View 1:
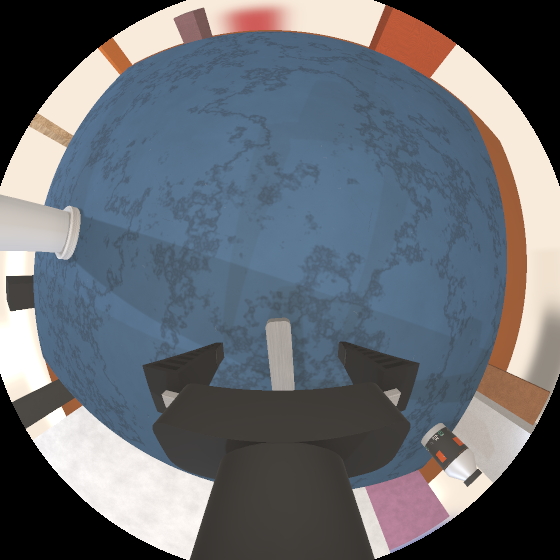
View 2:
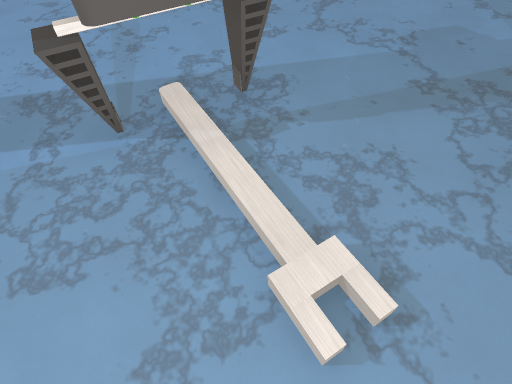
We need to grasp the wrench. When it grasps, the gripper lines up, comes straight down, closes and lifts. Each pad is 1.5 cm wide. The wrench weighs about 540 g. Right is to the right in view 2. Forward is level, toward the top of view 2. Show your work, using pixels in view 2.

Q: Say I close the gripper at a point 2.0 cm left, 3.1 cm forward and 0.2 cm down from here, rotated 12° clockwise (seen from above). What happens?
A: Open fingertips: (109, 98) and (221, 77)
Their height above the table: 0.5 cm
Way in: clear.
The fingers overlap it by 0.7 cm from their tips.
They only catch its edge, so the first finger pushes it aside.
Answer: A finger catches its edge, and pushes it aside.
